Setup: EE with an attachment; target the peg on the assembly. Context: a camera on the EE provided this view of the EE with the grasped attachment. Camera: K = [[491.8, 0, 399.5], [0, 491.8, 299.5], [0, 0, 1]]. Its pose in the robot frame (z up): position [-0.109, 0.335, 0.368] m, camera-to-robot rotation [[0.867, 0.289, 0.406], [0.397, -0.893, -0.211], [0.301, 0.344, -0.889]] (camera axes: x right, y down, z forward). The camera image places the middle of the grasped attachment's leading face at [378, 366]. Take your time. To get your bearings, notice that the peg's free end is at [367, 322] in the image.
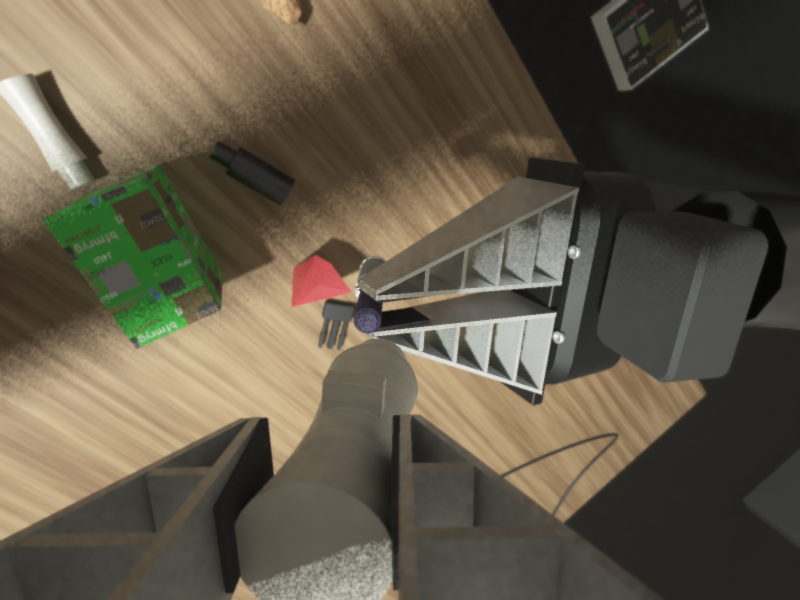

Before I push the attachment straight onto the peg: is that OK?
Not yet. Swing the attachment's tail end 6 degrees right and 5 degrees away from the camera, pivoting on its leading end. Move the attachment 4.7 mm left and 1.1 mm away from the camera. Then slide it straight on.
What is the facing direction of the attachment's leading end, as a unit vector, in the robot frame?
[0.40, 0.05, -0.92]
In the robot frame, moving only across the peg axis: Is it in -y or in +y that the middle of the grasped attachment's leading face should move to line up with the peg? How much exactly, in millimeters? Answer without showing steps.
-y, 2.4 mm
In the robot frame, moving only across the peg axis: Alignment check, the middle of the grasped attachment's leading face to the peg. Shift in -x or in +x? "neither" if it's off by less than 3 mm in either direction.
-x
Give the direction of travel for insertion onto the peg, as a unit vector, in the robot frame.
[0.28, 0.11, -0.95]
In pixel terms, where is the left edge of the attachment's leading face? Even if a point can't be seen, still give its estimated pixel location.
[349, 361]
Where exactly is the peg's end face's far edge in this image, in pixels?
[365, 331]
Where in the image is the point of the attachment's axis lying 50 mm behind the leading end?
[334, 491]
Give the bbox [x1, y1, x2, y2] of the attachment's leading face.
[349, 338, 408, 393]
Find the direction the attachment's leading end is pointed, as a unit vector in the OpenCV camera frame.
[0.09, -0.25, 0.96]
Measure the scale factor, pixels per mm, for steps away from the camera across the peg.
3.0
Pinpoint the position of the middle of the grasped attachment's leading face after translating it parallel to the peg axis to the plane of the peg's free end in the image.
[382, 320]
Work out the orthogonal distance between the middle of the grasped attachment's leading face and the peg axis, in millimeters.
4.8 mm
